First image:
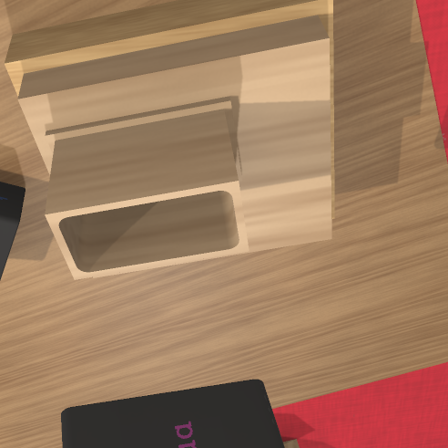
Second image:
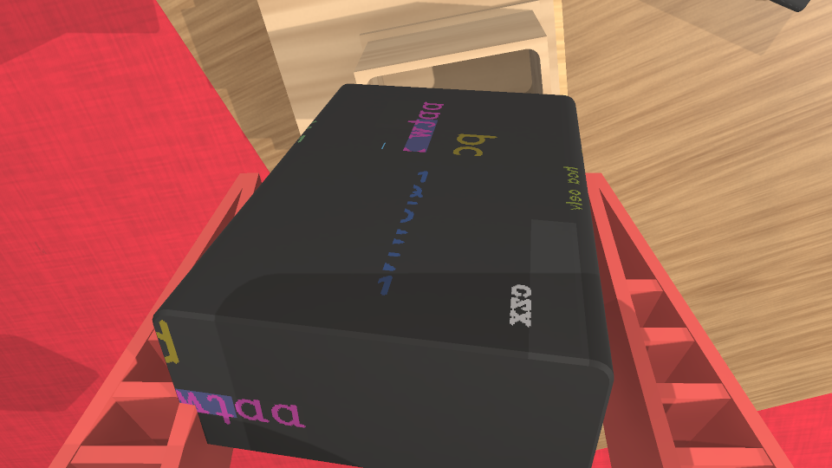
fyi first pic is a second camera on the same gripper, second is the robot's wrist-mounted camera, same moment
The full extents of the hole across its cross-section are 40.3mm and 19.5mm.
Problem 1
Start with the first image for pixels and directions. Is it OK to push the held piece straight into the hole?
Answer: No. Tilt the held piece's tail end 7.1° left, pivoting on its leading end. Twist it 11.1° counterclockwise, as seen from its tail end. Shift the held piece 1 mm left and 9 mm to the near side. Then push it straight in.
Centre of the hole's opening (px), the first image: (150, 233)
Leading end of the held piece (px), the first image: (163, 416)
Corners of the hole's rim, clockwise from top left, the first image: (55, 219), (231, 188), (240, 247), (79, 273)
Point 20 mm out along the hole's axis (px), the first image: (153, 301)
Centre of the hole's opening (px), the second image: (456, 103)
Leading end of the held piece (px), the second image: (452, 139)
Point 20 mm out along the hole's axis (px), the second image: (456, 137)
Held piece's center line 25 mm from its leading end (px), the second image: (429, 216)
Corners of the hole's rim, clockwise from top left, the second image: (363, 78), (539, 46), (546, 128), (382, 154)
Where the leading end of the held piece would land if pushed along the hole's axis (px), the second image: (452, 67)
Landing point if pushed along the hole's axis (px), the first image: (156, 258)
